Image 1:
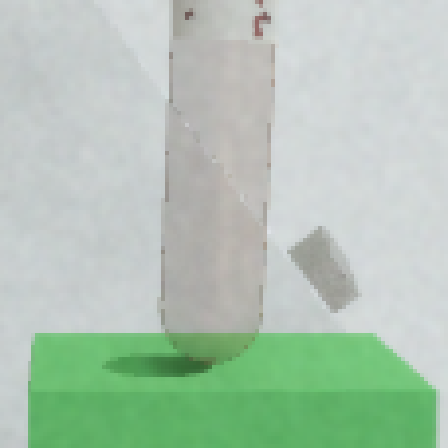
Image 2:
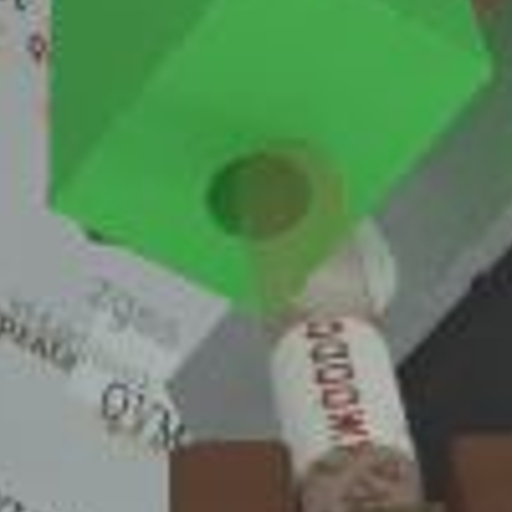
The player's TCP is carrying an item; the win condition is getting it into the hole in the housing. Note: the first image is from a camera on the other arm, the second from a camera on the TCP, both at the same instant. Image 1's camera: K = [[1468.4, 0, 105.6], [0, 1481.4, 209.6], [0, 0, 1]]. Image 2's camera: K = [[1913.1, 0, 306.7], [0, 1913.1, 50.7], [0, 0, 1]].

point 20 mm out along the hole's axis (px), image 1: (158, 163)
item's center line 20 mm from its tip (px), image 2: (309, 280)
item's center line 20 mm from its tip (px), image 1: (217, 161)
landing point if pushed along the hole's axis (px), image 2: (281, 159)
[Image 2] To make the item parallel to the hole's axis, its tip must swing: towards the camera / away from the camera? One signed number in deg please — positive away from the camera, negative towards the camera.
-1
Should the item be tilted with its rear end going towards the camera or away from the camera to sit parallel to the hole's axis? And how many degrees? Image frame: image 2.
1° away
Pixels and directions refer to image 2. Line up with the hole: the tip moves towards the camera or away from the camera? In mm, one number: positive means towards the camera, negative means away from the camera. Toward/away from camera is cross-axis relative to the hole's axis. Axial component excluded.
-4.3
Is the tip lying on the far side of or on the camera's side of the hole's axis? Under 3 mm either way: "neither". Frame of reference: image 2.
camera's side
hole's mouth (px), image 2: (258, 198)
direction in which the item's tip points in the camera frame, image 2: [-0.14, -0.51, 0.85]
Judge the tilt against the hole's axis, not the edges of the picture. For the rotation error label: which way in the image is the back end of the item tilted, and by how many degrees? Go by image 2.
Right, 2°
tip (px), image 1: (209, 361)
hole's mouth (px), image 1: (157, 365)
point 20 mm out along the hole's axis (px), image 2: (276, 323)
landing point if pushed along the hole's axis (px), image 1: (209, 363)
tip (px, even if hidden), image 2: (281, 160)
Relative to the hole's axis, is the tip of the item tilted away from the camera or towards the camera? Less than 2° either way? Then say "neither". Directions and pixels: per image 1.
neither
